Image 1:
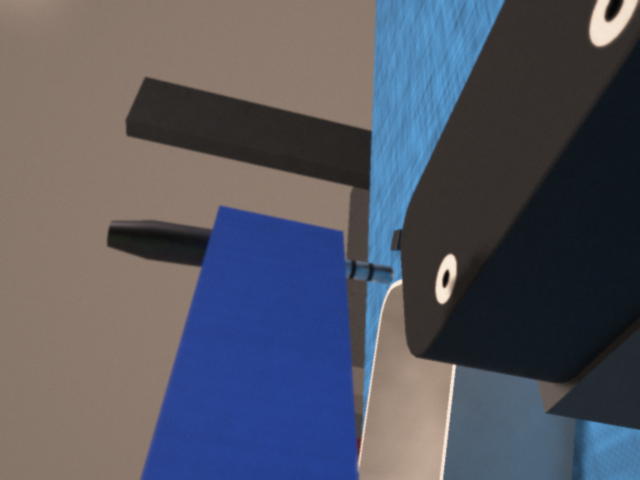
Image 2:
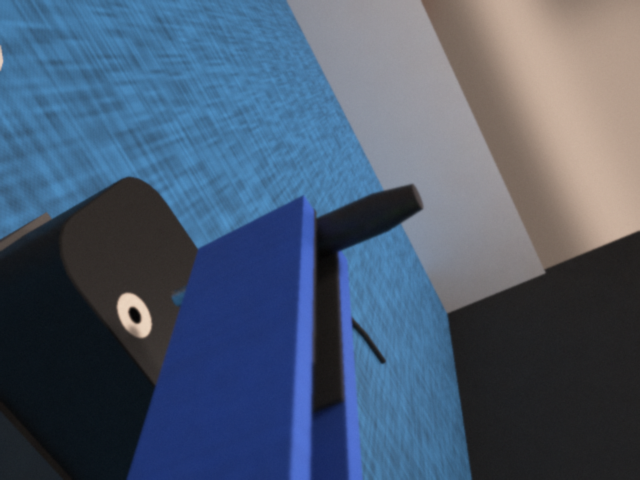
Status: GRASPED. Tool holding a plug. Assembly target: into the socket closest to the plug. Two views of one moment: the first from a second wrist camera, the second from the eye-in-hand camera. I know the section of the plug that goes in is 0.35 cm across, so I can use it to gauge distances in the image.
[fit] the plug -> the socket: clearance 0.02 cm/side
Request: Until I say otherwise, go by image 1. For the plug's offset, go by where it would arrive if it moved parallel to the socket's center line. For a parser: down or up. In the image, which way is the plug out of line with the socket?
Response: down

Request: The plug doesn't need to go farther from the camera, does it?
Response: Yes, it does.

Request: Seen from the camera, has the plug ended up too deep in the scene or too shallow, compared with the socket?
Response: Too shallow

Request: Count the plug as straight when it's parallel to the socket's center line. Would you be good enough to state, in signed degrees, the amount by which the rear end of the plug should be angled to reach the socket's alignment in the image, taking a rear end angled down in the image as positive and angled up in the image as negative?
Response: -3.0°

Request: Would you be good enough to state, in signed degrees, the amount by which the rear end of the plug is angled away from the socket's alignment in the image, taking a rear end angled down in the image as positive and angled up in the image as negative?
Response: +3.0°

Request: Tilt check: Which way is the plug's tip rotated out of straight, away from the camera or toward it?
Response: The tip is rotated 4.2° away from the camera.
